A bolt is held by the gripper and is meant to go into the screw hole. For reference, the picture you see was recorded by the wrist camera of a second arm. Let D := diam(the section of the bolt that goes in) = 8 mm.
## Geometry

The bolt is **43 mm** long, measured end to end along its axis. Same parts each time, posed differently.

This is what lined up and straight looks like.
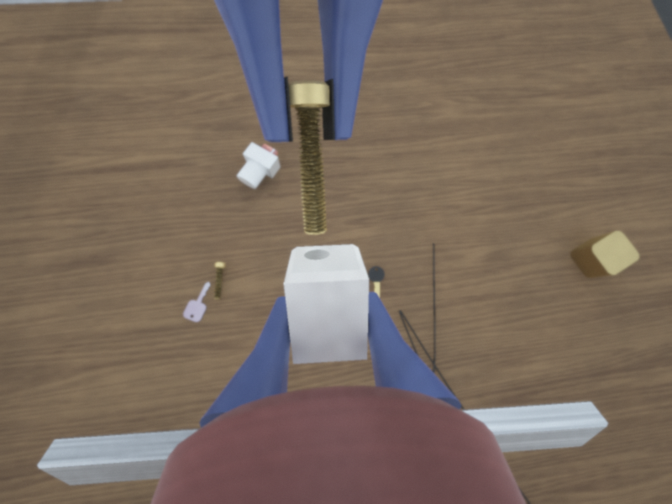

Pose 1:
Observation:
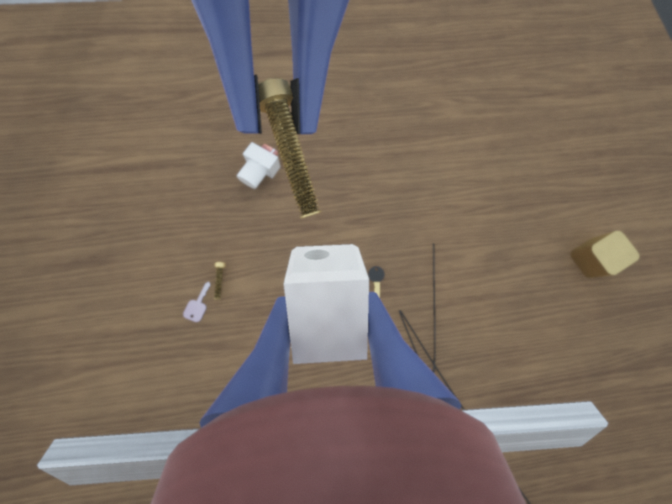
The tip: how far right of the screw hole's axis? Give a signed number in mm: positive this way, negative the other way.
-1.2
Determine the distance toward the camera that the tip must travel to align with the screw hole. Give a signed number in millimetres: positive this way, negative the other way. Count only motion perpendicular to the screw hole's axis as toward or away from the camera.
3.9

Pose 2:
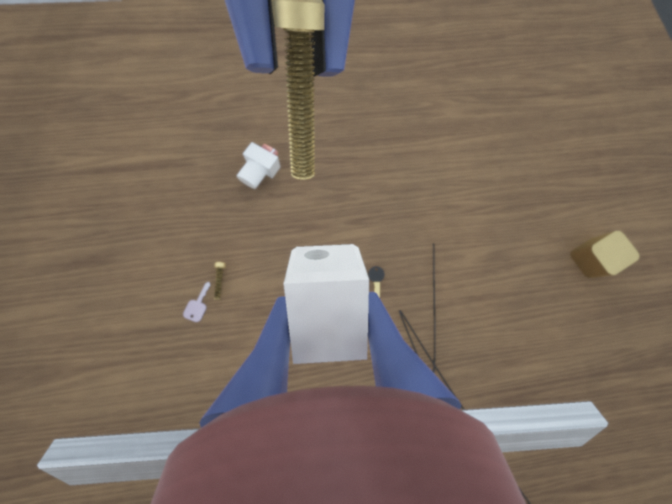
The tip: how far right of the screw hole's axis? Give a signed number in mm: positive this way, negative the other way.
-3.0
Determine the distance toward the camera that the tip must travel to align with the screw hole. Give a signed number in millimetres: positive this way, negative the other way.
5.4

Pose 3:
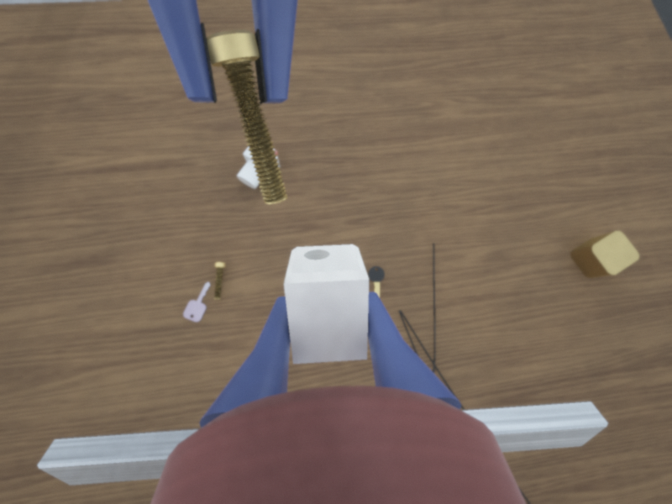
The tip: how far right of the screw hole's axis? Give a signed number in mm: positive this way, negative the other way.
-12.2
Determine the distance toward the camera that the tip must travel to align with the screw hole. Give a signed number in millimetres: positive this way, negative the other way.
2.4

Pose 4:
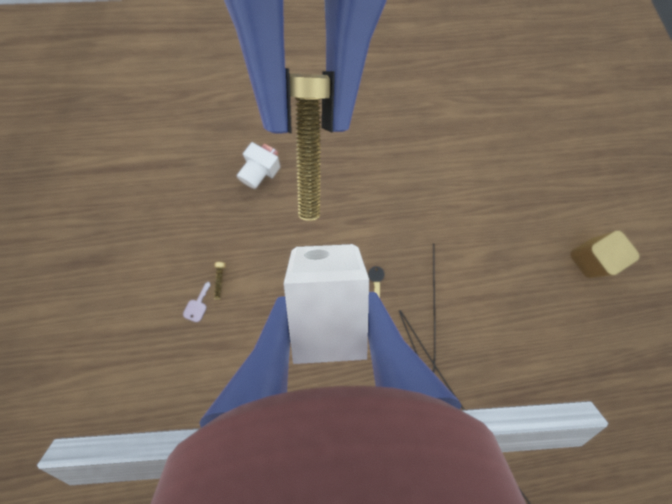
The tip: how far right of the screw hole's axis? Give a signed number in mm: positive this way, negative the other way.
-1.9
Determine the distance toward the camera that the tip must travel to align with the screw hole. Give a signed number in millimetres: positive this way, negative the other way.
8.0
